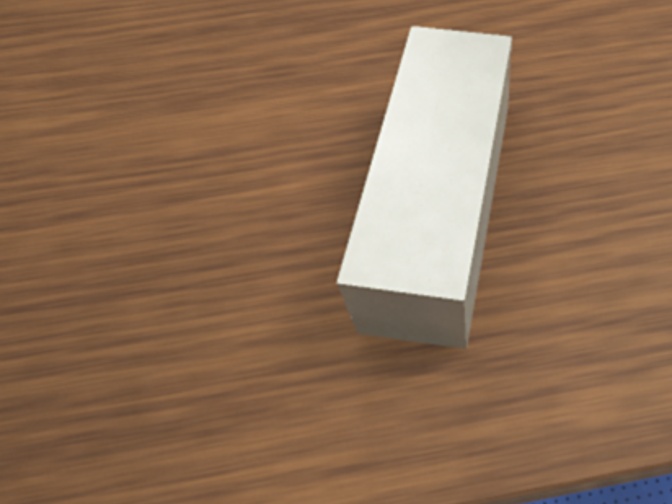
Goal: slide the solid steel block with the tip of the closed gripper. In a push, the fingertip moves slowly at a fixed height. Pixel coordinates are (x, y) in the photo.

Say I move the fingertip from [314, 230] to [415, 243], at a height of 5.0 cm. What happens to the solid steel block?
It slides, and turns counterclockwise by about 20° (seen from above).
